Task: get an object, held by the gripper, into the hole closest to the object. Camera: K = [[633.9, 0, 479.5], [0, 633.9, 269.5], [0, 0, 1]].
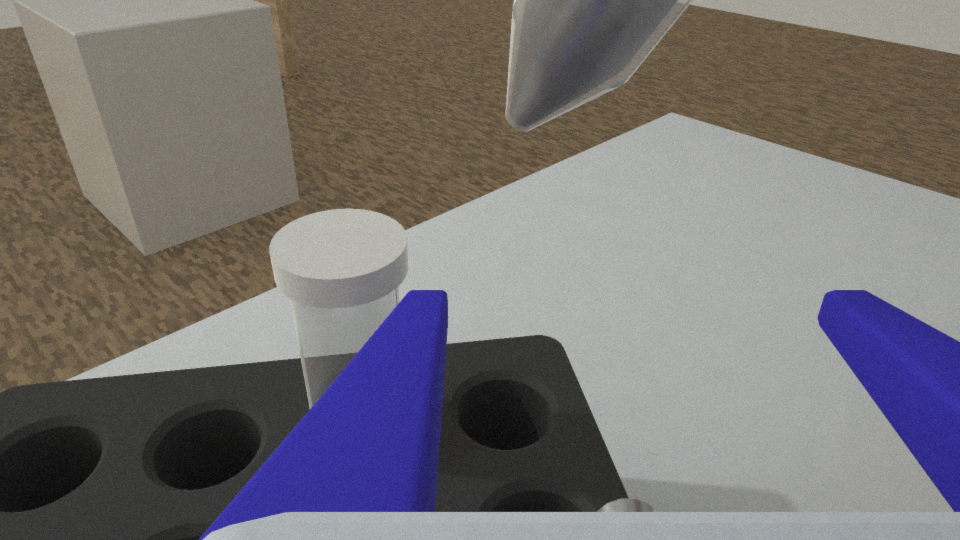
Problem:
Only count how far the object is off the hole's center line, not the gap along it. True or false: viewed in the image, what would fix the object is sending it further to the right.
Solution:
True
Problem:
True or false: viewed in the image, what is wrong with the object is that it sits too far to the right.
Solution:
False
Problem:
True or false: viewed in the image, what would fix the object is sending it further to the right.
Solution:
True
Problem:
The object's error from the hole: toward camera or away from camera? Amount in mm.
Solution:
Toward camera, 1 mm.
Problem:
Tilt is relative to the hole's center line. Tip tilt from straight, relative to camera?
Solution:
22° away from the camera.
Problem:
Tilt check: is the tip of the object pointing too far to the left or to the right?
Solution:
left
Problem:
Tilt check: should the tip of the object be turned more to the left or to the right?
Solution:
right
